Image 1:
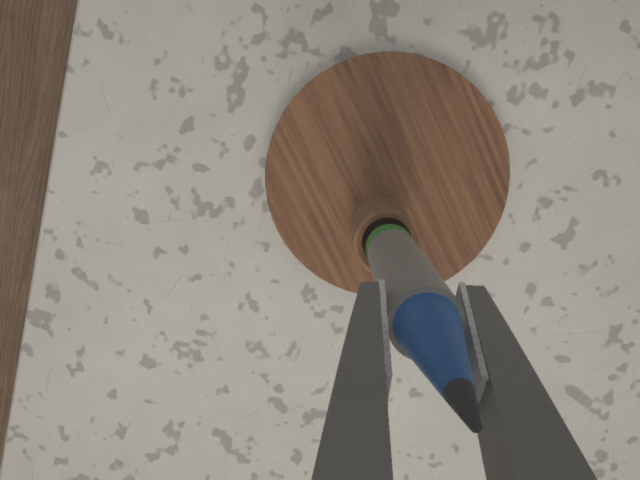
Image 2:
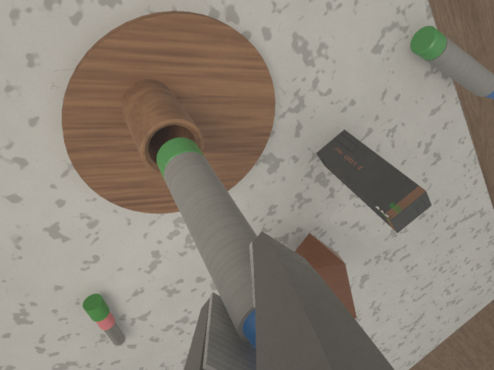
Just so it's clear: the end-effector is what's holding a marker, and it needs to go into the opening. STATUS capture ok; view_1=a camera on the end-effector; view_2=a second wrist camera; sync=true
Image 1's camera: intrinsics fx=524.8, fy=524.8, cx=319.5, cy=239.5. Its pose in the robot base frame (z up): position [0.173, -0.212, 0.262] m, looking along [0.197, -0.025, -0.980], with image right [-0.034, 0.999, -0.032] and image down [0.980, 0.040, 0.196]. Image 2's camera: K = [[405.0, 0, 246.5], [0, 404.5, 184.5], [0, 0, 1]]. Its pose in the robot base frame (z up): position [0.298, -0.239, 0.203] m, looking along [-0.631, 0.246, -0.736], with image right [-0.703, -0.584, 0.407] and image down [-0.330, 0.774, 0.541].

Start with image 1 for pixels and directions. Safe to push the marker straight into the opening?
Yes. It's lined up and straight, so push it straight in.
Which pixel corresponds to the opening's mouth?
(387, 243)
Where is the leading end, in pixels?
(389, 246)
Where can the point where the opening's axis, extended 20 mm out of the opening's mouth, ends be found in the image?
(392, 254)
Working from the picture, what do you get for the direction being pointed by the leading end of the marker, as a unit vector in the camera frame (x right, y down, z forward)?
[0.03, -0.20, 0.98]
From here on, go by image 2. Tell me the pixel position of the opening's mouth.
(173, 148)
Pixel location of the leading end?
(177, 155)
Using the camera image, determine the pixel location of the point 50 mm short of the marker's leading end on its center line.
(220, 230)
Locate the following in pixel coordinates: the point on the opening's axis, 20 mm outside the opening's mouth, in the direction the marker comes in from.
(187, 173)
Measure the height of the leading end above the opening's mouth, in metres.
0.0062 m
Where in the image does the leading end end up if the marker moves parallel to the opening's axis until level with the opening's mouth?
(173, 148)
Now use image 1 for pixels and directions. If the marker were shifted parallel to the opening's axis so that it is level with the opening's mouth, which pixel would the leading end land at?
(387, 243)
